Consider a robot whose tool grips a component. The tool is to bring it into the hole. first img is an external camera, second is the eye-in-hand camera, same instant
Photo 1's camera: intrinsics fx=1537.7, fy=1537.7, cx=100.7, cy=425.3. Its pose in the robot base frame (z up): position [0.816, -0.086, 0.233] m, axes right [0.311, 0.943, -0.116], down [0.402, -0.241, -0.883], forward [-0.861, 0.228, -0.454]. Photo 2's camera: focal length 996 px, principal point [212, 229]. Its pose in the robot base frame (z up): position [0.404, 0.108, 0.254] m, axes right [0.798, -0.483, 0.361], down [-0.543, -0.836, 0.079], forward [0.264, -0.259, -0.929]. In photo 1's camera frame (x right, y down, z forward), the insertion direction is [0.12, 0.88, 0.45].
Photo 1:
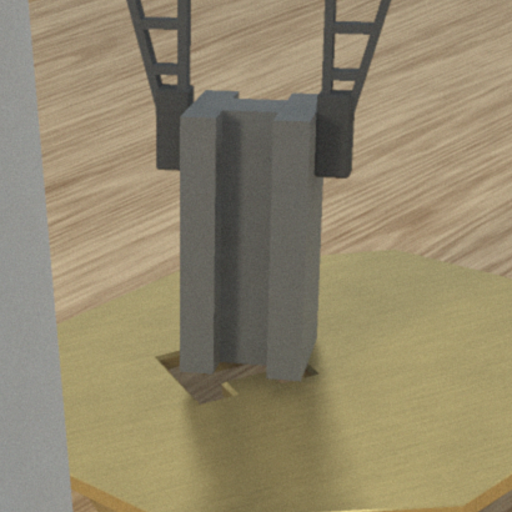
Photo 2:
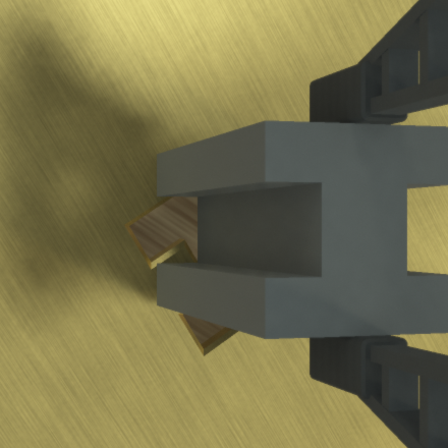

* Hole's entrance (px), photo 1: [234, 365]
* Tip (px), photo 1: [250, 354]
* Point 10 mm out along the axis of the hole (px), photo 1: [231, 331]
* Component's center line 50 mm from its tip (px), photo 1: [253, 172]
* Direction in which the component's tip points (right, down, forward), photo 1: [0.02, 0.91, 0.41]
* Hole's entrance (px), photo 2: [228, 248]
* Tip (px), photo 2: [228, 229]
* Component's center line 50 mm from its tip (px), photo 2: [320, 229]
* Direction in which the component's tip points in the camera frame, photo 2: [-0.29, 0.00, 0.96]
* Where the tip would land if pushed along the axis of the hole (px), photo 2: [224, 228]
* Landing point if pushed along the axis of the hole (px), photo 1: [250, 363]

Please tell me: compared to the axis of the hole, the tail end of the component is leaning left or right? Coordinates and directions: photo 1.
Right

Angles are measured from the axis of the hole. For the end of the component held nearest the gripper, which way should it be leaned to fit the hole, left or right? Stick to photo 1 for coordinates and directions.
left

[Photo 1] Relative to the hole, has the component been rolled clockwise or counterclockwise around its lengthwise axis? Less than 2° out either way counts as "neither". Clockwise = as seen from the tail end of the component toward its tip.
Clockwise

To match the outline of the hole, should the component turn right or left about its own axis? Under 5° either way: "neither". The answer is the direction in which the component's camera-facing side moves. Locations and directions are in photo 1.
Right

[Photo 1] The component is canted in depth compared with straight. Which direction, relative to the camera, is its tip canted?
Toward the camera

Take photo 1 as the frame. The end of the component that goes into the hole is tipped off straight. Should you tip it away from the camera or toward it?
away
